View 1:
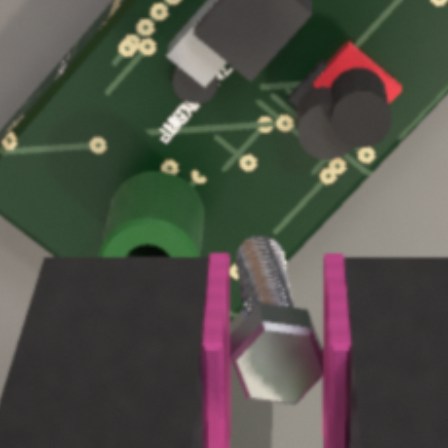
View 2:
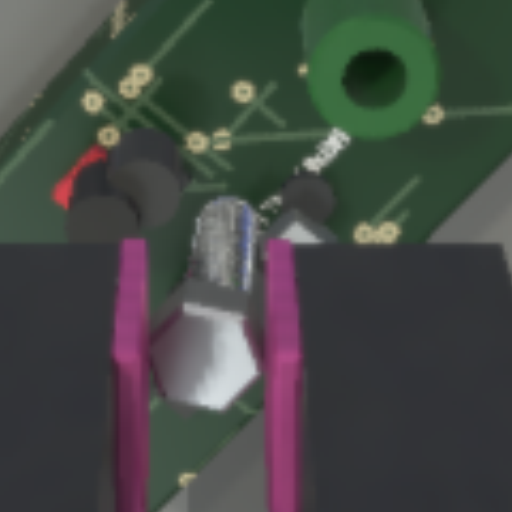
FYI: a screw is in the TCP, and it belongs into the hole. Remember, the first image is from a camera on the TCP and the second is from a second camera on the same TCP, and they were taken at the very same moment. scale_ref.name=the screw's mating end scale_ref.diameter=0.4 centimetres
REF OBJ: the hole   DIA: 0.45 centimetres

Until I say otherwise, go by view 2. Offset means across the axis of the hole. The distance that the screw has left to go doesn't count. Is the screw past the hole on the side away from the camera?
Yes

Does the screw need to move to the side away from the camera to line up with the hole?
No

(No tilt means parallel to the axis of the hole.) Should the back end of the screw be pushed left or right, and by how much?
Right, 5°

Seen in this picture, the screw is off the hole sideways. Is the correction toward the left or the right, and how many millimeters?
Toward the right, 11 mm

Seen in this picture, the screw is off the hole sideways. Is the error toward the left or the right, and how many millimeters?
Toward the left, 11 mm

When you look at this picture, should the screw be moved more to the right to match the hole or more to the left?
right
